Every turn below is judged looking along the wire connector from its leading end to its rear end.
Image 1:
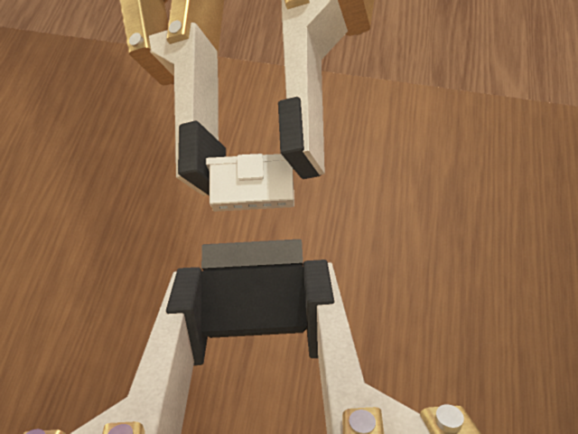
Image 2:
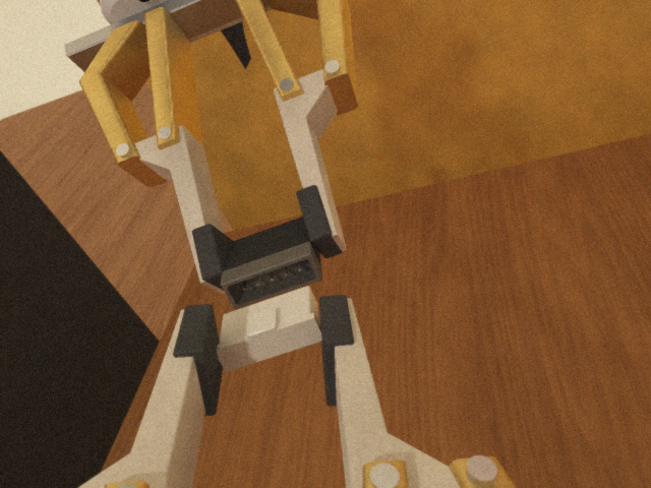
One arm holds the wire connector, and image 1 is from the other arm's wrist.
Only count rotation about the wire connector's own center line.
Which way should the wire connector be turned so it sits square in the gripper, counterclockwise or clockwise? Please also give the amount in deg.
counterclockwise, 18 deg
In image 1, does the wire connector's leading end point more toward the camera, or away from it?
toward
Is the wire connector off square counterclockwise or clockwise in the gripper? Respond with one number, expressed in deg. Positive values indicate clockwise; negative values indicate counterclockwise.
+18
